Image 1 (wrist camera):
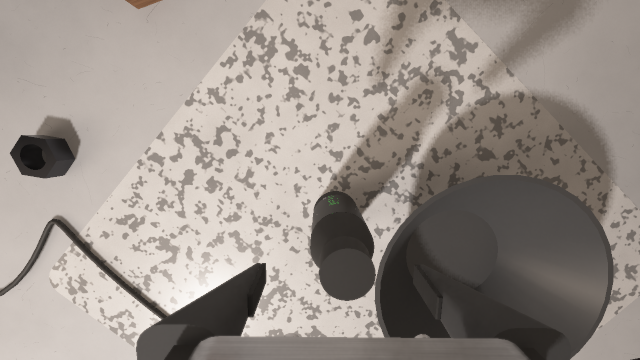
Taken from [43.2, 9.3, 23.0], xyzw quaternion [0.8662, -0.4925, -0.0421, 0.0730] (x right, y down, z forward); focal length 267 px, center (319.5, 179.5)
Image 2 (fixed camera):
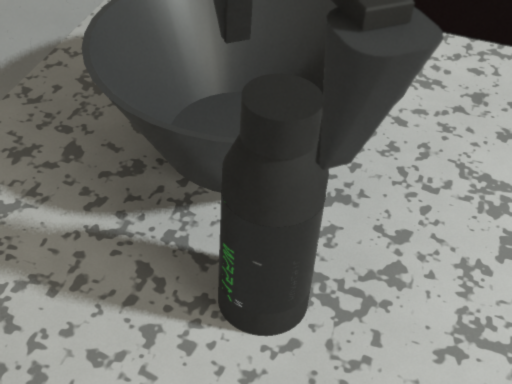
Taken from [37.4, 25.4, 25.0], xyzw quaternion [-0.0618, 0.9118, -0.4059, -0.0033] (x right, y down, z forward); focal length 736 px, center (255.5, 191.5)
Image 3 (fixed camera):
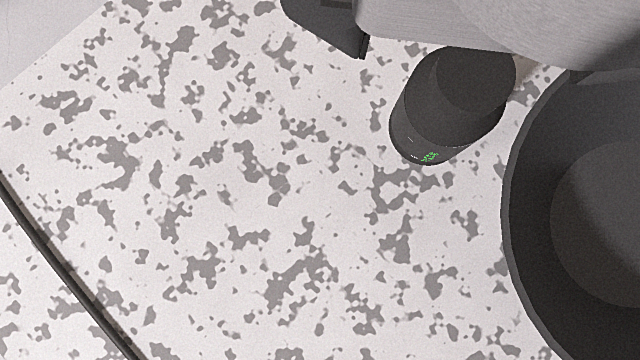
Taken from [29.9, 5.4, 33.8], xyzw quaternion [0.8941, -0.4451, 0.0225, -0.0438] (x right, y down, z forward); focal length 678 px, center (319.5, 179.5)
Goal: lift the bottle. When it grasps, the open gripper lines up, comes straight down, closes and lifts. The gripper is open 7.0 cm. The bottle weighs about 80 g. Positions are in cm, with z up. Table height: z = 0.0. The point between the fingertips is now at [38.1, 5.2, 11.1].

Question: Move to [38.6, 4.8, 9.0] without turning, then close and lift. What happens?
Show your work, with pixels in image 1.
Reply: Open fingertips: [285, 249] and [411, 250]
Their height above the table: 9.0 cm
Way in: clear.
The fingers overlap it by 1.7 cm from their tips.
Width at the pads: 2.7 cm
Once gripped, the pads press on it about 5° from head-on.
Weight: about 80 g
Center of mass: [339, 232], 0.5 cm horizontally from the middle of where it's gripped
The pads can hold that.
Answer: It's held firmly, and lifts cleanly.

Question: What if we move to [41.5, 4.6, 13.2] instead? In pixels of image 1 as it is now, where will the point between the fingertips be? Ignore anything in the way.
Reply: [403, 237]

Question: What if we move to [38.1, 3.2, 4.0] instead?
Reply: [355, 236]
